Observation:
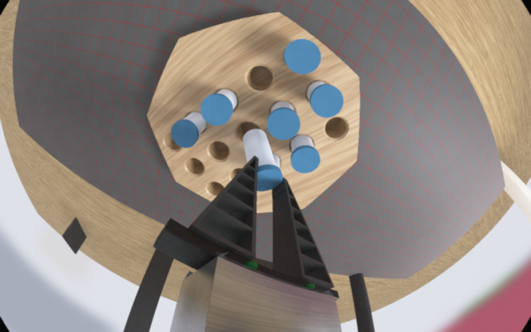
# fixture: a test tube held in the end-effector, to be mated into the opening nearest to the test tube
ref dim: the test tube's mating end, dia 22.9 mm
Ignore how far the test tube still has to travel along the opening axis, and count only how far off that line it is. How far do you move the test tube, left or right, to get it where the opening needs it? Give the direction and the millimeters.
7 mm left
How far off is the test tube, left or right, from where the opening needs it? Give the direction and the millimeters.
7 mm right
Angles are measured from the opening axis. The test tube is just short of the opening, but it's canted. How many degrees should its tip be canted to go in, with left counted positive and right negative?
-19°
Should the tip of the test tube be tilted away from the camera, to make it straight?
Yes
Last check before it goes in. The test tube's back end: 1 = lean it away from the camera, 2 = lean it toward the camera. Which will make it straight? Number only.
2
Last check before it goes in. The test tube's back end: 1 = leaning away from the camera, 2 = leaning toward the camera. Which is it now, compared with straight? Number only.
1
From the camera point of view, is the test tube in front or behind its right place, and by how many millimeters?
In front, 2 mm
